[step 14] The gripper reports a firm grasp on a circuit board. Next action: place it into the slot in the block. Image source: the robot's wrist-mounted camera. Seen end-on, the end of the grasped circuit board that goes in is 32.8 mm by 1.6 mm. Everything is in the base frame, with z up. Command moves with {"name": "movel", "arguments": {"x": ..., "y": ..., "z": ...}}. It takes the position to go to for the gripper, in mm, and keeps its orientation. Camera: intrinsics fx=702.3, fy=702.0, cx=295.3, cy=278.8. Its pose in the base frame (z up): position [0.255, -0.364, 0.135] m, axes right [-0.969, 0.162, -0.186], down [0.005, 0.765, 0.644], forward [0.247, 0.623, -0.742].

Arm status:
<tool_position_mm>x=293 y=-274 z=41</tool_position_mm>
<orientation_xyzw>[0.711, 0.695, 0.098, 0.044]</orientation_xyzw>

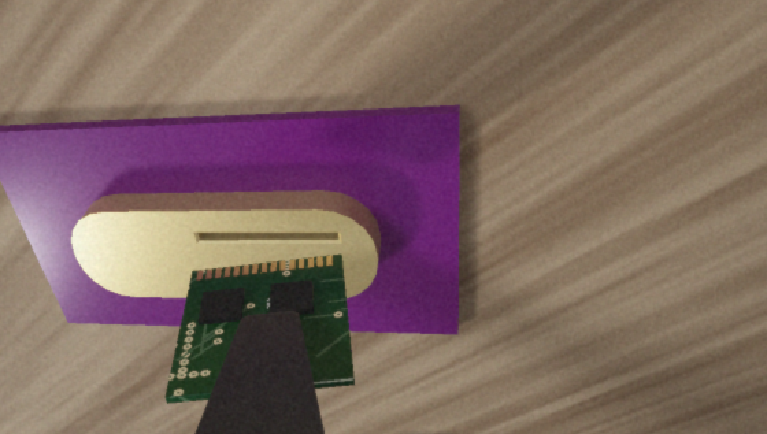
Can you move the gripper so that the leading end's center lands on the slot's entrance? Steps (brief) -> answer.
Now at x=293 y=-274 z=41
Move by x=2 y=0 z=-10
x: 293 + 2 = 295
y: -274 + 0 = -274
z: 41 - 10 = 31
=> {"name": "movel", "arguments": {"x": 295, "y": -274, "z": 31}}

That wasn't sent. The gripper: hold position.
{"name": "movel", "arguments": {"x": 293, "y": -274, "z": 41}}
